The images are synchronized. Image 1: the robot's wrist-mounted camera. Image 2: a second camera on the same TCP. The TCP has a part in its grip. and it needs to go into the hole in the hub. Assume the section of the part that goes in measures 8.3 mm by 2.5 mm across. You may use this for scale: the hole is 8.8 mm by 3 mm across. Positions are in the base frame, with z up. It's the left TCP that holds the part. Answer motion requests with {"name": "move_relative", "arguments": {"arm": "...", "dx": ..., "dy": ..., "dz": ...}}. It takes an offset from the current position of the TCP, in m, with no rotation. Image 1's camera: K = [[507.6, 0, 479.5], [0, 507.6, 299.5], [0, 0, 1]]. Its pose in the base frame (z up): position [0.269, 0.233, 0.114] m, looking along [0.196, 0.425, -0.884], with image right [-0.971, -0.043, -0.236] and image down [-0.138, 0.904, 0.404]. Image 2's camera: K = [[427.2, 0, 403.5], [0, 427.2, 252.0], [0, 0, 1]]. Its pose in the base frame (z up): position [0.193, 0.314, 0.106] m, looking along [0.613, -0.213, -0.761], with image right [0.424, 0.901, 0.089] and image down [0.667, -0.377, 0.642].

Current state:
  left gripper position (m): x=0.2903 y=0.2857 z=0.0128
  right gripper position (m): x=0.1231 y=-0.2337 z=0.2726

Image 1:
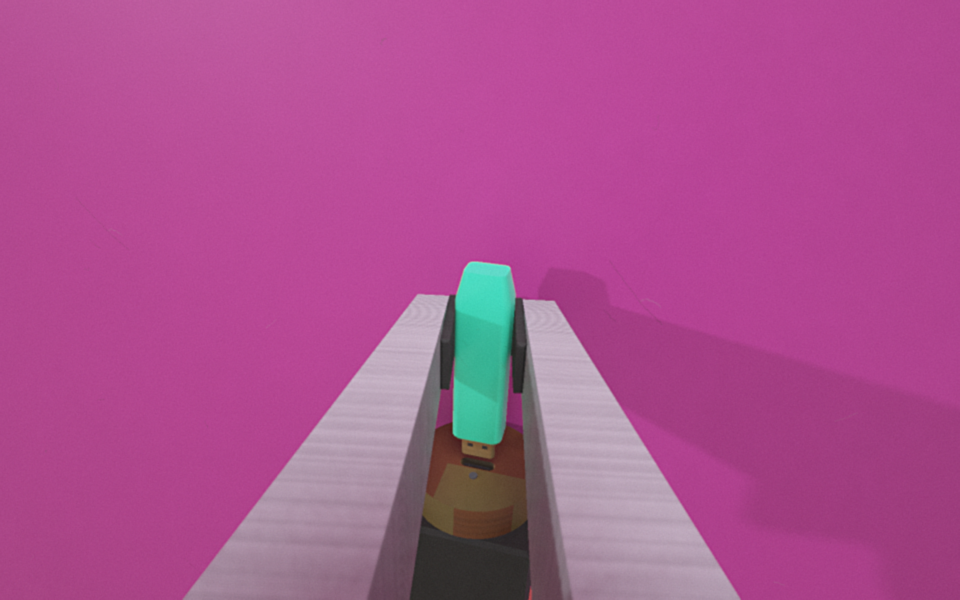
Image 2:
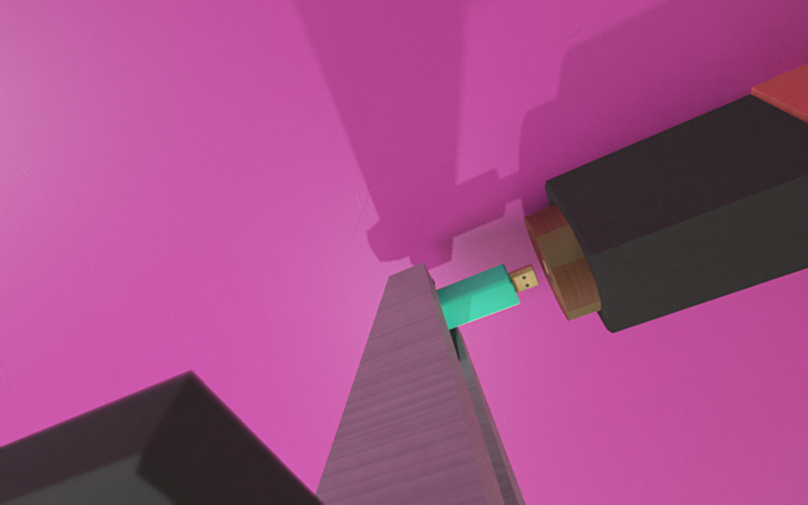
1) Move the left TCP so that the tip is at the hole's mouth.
{"name": "move_relative", "arguments": {"arm": "left", "dx": 0.0000, "dy": 0.0034, "dz": 0.0001}}
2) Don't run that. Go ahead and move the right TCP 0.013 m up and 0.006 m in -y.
{"name": "move_relative", "arguments": {"arm": "right", "dx": 0.0000, "dy": -0.0060, "dz": 0.0130}}
